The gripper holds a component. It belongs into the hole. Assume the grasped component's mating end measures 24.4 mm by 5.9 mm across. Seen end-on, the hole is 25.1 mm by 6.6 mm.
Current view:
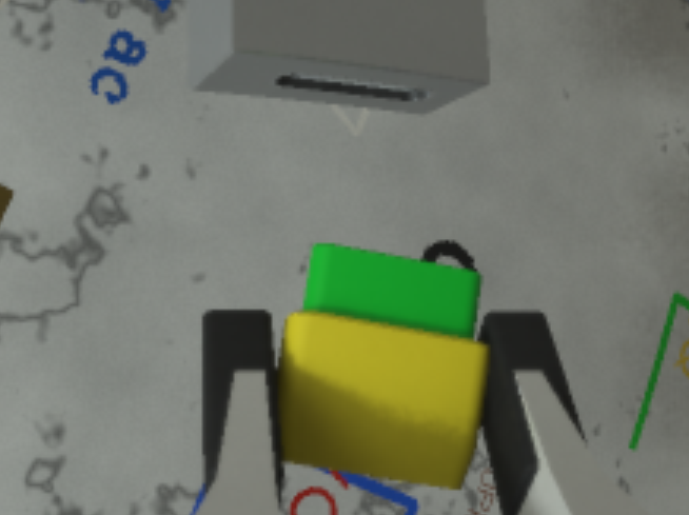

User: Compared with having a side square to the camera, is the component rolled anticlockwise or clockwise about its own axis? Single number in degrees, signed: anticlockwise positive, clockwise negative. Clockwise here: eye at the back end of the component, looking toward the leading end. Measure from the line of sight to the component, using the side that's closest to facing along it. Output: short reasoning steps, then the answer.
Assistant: Across its leading end, its midline runs from [313, 244] to [480, 276]
Square to the camera, that would run from [312, 248] to [483, 273]
So it's rolled about 11° clockwise
=> -11
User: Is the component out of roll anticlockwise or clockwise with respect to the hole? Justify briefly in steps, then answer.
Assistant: Across its leading end, its midline runs from [313, 244] to [480, 276]
Matched to the hole, that would run from [320, 240] to [470, 279]
So it's rolled about 17° anticlockwise
=> anticlockwise
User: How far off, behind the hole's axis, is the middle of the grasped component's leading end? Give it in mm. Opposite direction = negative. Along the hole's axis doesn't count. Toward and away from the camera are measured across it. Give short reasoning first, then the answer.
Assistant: Leading end at [398, 260], hole at [354, 87]
Gap along the axis ≈ 26.9 mm
Pushed straight in, it lands at [392, 75]
Its miss has a component of 11.4 px toward the viewer
Scale that way ≈ 1.98 px/mm
Offset = 11.4 / 1.98 = 5.8 mm
=> -5.8
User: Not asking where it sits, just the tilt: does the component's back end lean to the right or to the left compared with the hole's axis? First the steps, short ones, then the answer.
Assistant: Leading end at [398, 260]
30 mm back along its center line: [365, 474]
If it were straight, that would be at [399, 476]
The difference has a component of 34.0 px to the left
At about 7.23 px/mm, that's 34.0 / 7.23 = 4.7 mm
Its back end leans asin(4.7 / 30) = 9° that way, so its leading end points to the right
=> left
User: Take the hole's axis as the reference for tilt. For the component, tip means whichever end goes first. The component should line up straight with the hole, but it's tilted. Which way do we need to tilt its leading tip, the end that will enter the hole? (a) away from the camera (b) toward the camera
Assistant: b
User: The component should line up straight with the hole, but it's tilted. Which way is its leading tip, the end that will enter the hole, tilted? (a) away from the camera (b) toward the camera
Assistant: a
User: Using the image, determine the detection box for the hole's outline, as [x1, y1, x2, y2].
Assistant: [274, 74, 430, 100]
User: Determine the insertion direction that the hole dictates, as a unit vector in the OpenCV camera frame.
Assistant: [0.00, -1.00, 0.03]
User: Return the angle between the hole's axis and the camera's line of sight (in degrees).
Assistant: 73
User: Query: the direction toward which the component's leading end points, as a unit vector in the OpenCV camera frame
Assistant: [0.17, -0.98, 0.09]
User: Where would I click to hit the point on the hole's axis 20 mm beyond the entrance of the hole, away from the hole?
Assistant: [358, 218]
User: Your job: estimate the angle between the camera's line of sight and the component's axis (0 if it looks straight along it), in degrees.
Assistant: 78
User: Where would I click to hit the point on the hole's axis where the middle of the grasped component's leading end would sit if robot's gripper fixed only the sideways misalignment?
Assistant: [359, 265]
